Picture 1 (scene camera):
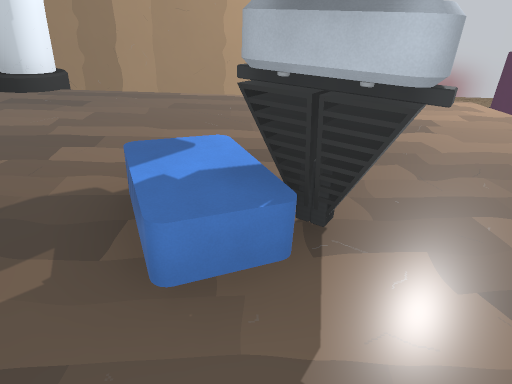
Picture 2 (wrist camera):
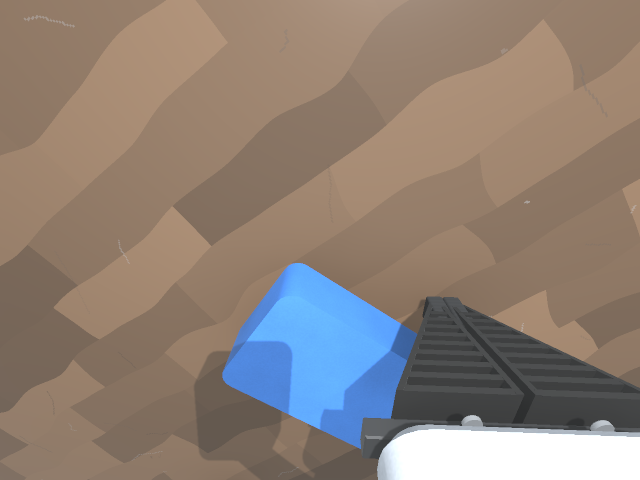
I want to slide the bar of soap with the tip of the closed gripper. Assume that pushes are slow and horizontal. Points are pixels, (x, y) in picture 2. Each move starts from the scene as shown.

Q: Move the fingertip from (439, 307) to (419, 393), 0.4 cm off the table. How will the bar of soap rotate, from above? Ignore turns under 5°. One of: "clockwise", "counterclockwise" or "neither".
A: clockwise

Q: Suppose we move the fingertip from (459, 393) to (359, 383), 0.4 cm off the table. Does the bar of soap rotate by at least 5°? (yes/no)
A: yes

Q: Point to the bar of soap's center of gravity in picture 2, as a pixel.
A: (336, 361)

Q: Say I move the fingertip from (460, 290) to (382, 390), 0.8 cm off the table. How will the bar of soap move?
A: It slides, and turns clockwise by about 45° (seen from above).

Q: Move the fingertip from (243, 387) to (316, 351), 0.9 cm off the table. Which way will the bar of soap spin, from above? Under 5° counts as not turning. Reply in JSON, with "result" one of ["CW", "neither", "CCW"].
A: {"result": "CW"}

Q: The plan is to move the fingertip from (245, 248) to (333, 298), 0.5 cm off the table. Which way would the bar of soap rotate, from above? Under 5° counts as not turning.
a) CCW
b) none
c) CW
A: c

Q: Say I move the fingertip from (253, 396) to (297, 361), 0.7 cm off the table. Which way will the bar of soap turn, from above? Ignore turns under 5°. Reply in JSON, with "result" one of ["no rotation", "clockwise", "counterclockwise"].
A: {"result": "clockwise"}

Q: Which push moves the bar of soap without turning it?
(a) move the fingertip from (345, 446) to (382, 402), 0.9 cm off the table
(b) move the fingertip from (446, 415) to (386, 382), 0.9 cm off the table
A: (b)
